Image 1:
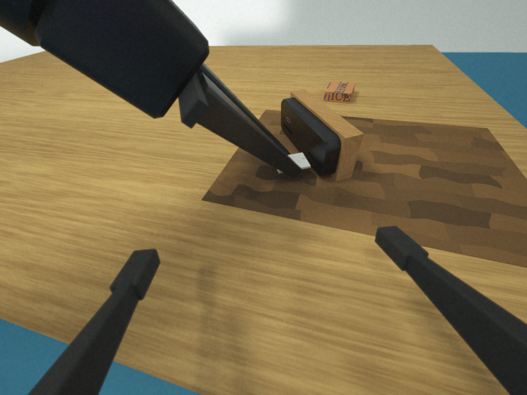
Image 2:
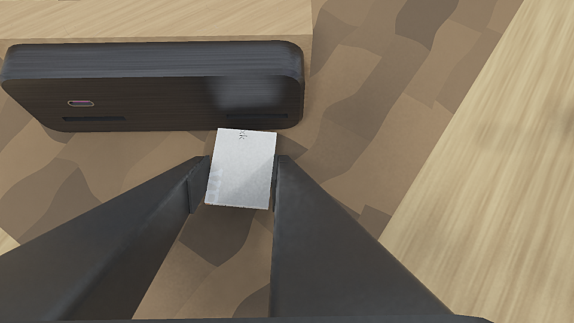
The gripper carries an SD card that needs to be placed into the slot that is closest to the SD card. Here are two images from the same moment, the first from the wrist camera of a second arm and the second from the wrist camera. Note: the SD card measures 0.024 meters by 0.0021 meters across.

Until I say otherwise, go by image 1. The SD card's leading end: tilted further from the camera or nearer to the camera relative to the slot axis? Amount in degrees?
Nearer, 5°

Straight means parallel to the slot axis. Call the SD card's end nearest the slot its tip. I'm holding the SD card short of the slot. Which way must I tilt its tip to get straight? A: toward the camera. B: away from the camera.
B

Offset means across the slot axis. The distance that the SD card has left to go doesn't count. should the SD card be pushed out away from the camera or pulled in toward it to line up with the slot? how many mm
pulled in toward the camera, 3.8 mm

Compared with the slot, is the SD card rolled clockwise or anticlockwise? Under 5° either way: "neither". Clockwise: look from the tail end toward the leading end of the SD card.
neither

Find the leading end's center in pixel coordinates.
(306, 159)

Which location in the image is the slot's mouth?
(314, 159)

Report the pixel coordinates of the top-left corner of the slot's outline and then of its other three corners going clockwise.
(308, 151), (320, 165), (319, 168), (308, 154)

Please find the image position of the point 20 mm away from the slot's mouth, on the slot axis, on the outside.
(295, 164)

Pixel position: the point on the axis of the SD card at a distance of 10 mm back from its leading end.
(296, 161)

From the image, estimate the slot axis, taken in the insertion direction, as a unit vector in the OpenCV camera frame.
[0.95, -0.25, 0.18]

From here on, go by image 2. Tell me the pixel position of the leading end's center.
(247, 131)

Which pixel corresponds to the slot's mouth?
(257, 116)

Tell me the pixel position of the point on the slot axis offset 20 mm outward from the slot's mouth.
(256, 160)

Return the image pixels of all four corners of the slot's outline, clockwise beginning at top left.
(225, 114), (287, 113), (287, 118), (226, 118)

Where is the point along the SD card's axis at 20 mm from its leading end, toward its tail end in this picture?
(240, 176)

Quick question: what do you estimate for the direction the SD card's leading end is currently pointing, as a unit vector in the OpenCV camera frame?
[0.09, -0.91, 0.40]

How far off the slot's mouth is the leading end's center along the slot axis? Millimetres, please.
6.2 mm

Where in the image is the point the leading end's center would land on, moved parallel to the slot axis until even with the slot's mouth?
(247, 118)

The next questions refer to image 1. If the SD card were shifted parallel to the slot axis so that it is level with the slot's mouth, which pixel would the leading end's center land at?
(312, 158)

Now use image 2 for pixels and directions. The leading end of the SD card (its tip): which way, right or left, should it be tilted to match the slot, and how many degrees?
Left, 6°

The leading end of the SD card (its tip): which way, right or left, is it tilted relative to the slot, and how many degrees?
Right, 6°
